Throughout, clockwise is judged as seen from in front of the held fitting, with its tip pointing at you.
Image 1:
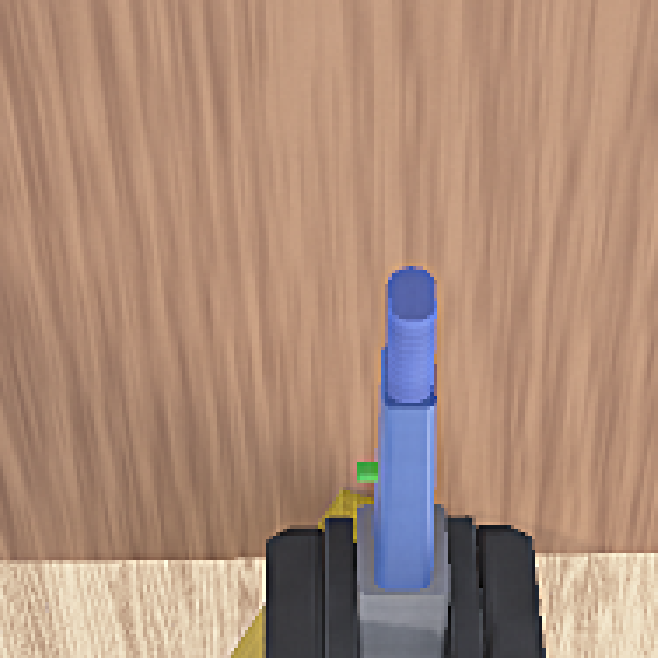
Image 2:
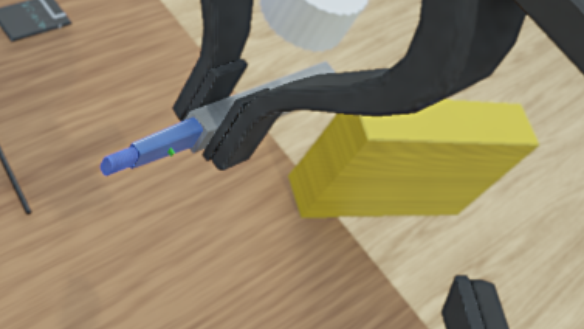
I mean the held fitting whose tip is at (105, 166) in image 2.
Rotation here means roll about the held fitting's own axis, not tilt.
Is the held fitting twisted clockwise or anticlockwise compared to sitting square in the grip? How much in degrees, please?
0.5° clockwise
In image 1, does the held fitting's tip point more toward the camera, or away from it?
toward
